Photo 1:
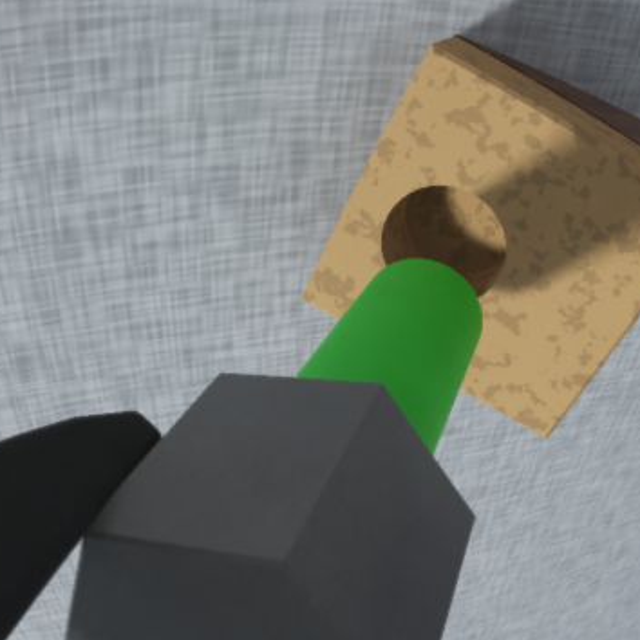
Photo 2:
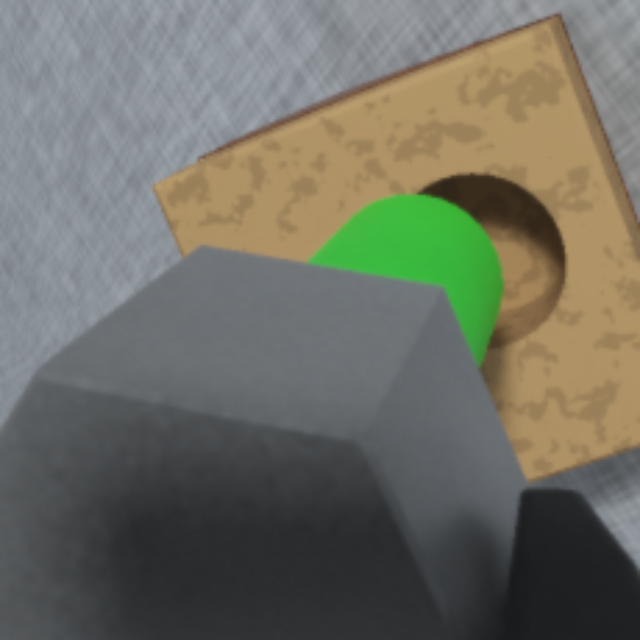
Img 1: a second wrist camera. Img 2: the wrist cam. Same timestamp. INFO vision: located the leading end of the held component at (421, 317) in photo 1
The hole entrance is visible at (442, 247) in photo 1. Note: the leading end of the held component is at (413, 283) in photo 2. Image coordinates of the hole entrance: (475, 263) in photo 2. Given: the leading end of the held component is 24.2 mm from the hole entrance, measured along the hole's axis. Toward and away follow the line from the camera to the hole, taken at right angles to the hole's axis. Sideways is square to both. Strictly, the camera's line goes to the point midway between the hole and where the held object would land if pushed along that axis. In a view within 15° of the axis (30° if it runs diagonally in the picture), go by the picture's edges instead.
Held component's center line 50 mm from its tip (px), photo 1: (341, 456)
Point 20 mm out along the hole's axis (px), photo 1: (421, 279)
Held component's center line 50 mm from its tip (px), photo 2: (328, 419)
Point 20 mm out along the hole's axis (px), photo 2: (457, 299)
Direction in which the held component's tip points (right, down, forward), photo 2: [0.00, -0.27, 0.96]
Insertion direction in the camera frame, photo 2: [0.00, -0.27, 0.96]
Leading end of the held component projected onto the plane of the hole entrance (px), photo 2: (440, 241)
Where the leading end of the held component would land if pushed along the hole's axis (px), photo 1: (446, 274)

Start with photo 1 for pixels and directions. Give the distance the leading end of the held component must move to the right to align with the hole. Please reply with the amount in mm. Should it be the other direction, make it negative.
-4.0

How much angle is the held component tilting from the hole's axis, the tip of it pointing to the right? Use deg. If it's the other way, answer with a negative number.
0

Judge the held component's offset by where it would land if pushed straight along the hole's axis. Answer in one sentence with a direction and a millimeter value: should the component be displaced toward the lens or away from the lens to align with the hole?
It should be displaced 5.1 mm toward the lens.

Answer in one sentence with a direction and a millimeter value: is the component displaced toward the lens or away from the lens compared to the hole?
It is displaced 5.1 mm away from the lens.

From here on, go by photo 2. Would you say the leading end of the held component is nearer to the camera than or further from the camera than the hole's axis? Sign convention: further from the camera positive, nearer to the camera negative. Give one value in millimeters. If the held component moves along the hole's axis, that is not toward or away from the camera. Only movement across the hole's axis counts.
-0.4

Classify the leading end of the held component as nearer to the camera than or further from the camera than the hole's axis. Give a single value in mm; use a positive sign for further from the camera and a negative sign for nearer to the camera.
-0.4
